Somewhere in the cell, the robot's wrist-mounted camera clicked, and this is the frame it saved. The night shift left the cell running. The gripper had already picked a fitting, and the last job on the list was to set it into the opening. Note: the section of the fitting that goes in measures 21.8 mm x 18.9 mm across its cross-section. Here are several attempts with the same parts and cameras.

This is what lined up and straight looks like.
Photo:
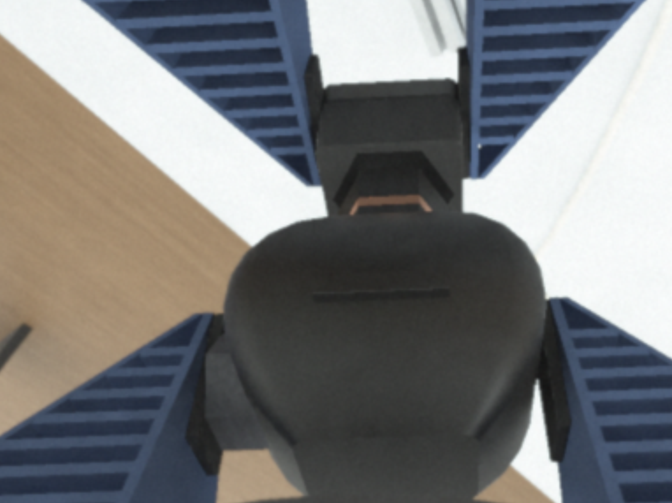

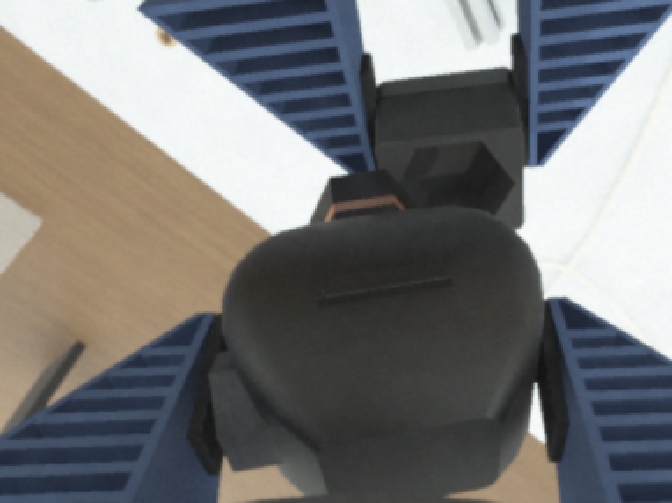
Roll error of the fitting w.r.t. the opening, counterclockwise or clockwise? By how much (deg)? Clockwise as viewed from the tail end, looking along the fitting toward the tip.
4° clockwise
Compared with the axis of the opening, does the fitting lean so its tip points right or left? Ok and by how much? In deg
9° left
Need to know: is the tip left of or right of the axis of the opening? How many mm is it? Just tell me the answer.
18 mm left

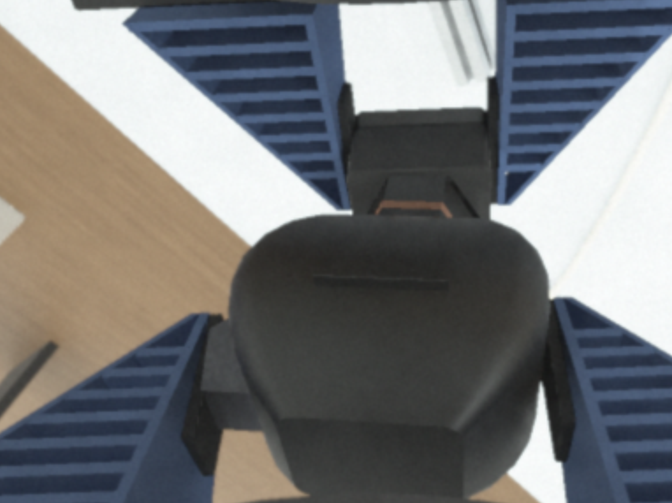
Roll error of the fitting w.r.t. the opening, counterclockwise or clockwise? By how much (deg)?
0°
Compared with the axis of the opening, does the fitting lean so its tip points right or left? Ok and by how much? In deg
5° right
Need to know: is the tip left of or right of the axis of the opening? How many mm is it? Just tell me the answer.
0 mm

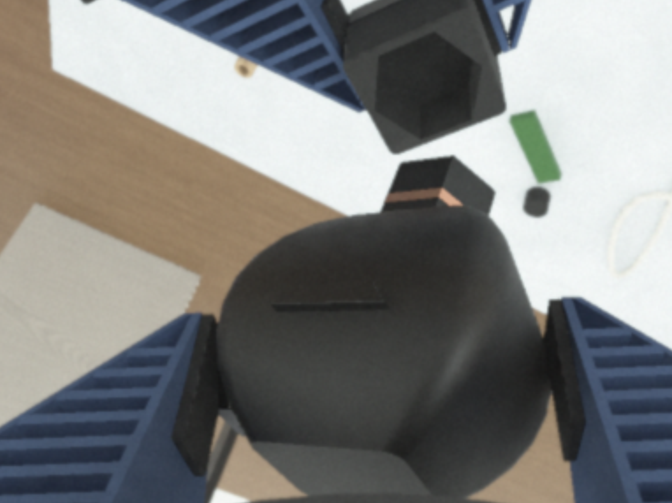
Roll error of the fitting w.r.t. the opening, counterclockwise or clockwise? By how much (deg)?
3° clockwise
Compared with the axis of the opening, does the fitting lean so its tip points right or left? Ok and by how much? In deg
16° right
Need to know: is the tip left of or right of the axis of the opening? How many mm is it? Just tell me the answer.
2 mm right

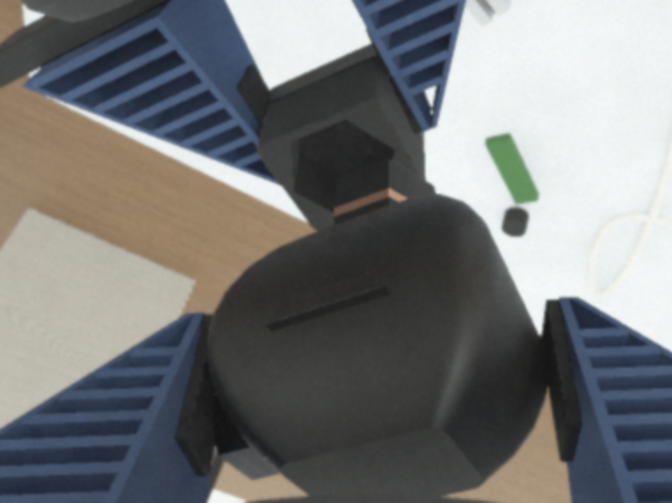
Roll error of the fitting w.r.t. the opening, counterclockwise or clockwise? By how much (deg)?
0°
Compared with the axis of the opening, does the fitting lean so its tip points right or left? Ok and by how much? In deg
1° left
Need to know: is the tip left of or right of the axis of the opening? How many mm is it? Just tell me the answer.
9 mm right

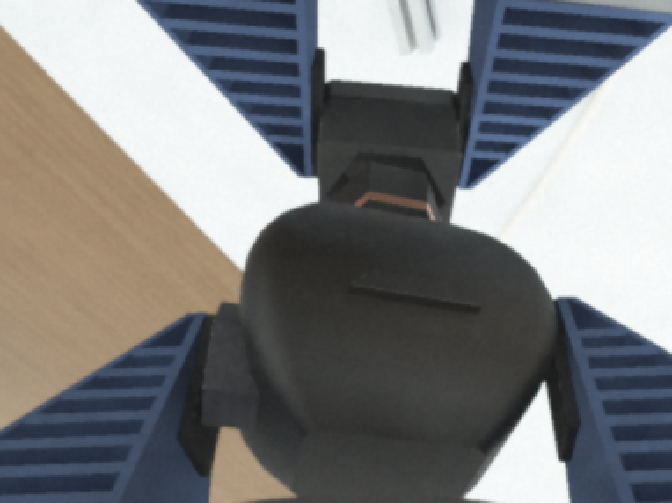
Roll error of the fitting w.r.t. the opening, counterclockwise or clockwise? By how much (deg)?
9° clockwise
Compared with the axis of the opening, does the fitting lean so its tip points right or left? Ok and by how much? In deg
1° left
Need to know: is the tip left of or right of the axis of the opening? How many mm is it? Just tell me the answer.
0 mm
